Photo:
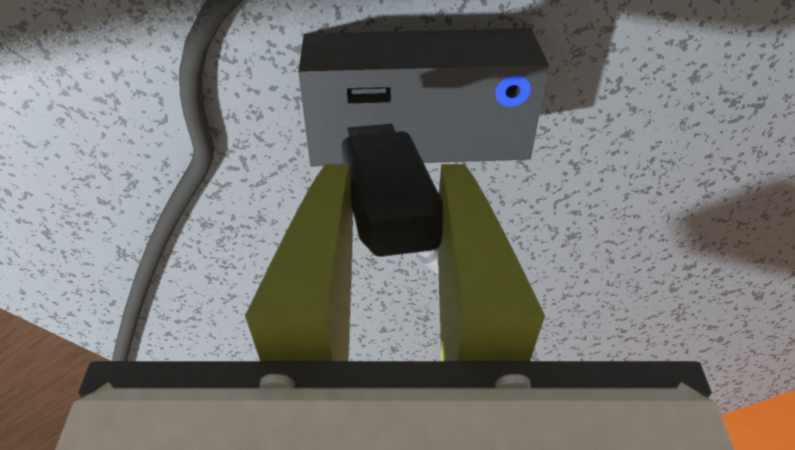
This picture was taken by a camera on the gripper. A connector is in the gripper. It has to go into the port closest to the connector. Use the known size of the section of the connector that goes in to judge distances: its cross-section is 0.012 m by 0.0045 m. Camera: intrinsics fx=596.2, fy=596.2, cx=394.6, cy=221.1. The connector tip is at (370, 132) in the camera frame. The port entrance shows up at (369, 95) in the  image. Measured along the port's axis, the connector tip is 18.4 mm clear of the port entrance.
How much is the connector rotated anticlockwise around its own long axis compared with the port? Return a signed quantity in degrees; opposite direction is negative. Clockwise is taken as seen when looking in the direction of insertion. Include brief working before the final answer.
Across its tip, its midline runs from (347, 135) to (392, 130)
Matched to the port, that would run from (347, 135) to (392, 130)
So it's rolled about 0°
Final answer: 0

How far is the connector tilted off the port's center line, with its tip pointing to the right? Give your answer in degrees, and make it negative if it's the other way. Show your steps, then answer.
Tip at (370, 132)
50 mm back along its center line: (405, 233)
If it were straight, that would be at (374, 275)
The difference has a component of 31.4 px to the right
At about 5.07 px/mm, that's 31.4 / 5.07 = 6.2 mm
Its back end leans asin(6.2 / 50) = 7° that way, so its tip points to the left
Final answer: -7

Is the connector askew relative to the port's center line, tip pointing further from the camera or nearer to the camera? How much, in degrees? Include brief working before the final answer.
If it were straight, the connector would be seen about 35° from end-on
It's seen about 24° from end-on
Its back end leans 35 - 24 = 11° nearer to the camera, so its tip points further from the camera
Final answer: Further, 11°

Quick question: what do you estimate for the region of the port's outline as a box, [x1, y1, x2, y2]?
[346, 86, 391, 103]

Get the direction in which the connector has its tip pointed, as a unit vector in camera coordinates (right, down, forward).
[-0.17, -0.51, 0.84]

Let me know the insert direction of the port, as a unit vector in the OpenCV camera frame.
[-0.05, -0.68, 0.73]

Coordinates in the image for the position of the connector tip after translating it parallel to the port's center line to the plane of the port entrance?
(368, 95)
